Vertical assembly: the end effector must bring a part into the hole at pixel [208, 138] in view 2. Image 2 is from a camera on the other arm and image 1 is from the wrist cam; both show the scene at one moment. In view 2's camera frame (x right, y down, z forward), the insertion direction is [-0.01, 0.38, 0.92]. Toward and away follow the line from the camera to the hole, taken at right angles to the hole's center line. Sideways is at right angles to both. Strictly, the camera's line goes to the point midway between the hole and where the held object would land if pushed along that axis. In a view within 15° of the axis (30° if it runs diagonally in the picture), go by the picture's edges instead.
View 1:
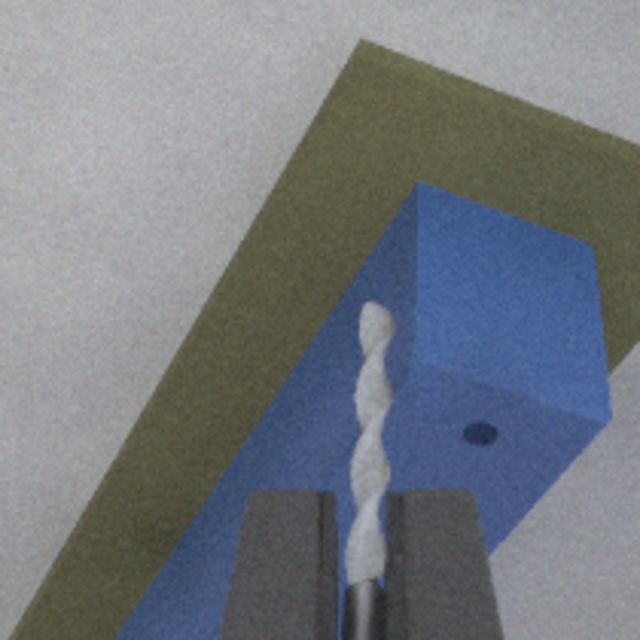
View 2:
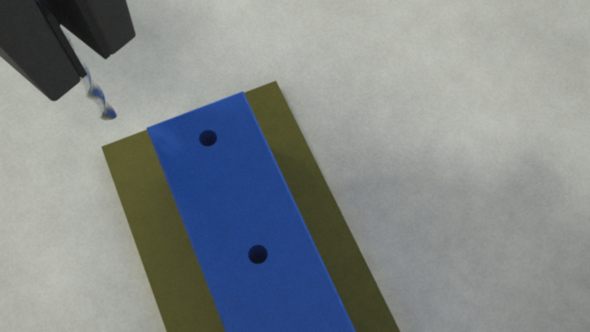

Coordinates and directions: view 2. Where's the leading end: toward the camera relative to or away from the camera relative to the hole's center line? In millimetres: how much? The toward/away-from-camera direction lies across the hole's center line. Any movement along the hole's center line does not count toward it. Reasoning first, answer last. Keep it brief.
View 2: leading end at (108, 116), hole at (208, 138)
View 1: leading end at (378, 312), hole at (480, 434)
Let g be the gap along the axis, d the offset away from view 2's camera, and s the offset to the right in view 2
s ≈ -17.7 mm
In view 2 it looks 10.0 mm out along the axis: 0.44 g + 0.89 d + 0.14 s = 10.0
In view 1 it looks -11.9 mm out along the axis: 0.78 g - 0.55 d + 0.28 s = -11.9
Solving: g = 0.7 mm, d = 13.7 mm
=> Away, 13.7 mm
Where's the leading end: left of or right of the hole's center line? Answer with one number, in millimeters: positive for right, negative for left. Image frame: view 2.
-17.7
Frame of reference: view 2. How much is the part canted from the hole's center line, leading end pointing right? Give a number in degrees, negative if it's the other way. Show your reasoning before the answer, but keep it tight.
Leading end at (108, 116)
10 mm back along its center line: (93, 93)
If it were straight, that would be at (95, 94)
The difference has a component of 1.4 px left
At about 5.05 px/mm, that's 1.4 / 5.05 = 0.3 mm
Its back end leans asin(0.3 / 10) = 2° that way, so its leading end points right
=> 2
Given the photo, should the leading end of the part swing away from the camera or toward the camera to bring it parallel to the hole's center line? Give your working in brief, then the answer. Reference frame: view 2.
Leading end at (108, 116)
10 mm back along its center line: (93, 93)
If it were straight, that would be at (95, 94)
The difference has a component of 1.8 px away from the camera
At about 4.21 px/mm, that's 1.8 / 4.21 = 0.4 mm
Its back end leans asin(0.4 / 10) = 2° that way, so its leading end points toward the camera
=> Away
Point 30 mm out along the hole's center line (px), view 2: (187, 64)
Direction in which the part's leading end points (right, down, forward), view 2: [0.03, 0.41, 0.91]
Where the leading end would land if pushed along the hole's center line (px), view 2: (109, 118)
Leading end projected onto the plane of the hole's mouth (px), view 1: (378, 306)
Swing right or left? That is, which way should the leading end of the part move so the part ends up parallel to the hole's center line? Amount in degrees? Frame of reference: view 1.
0 degrees
